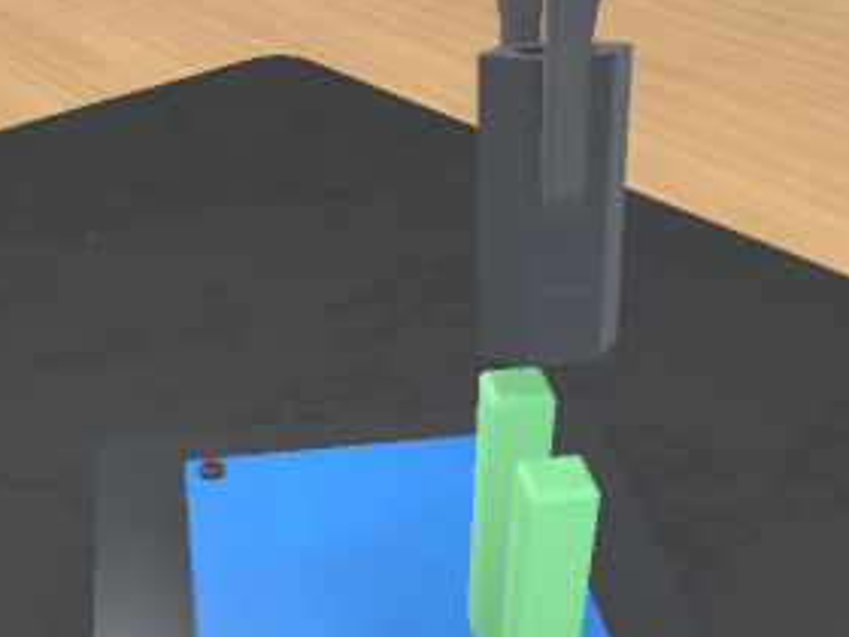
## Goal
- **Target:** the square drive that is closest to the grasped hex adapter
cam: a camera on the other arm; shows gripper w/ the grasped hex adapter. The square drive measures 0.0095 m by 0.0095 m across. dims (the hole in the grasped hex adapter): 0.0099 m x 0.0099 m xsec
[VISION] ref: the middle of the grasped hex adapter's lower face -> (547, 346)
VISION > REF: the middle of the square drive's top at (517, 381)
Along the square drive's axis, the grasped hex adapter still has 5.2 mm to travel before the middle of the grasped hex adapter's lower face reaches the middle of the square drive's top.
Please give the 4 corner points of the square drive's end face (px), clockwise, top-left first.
(485, 370), (538, 365), (550, 393), (496, 398)
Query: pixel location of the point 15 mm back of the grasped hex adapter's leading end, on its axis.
(550, 235)
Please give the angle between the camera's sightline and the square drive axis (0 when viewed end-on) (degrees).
60.1°
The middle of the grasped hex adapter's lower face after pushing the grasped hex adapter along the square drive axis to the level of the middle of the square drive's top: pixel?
(544, 379)
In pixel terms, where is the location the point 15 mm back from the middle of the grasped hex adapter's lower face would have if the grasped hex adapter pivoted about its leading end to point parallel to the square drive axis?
(557, 243)
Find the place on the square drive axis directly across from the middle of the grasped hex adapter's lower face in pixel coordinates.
(520, 348)
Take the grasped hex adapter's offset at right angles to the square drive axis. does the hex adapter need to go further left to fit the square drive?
yes
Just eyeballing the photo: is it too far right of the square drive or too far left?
It's too far right.
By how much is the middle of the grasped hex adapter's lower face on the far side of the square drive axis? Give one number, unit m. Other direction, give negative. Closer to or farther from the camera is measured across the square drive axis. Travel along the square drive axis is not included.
0.001
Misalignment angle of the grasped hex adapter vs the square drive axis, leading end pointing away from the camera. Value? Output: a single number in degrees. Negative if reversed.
-11.2
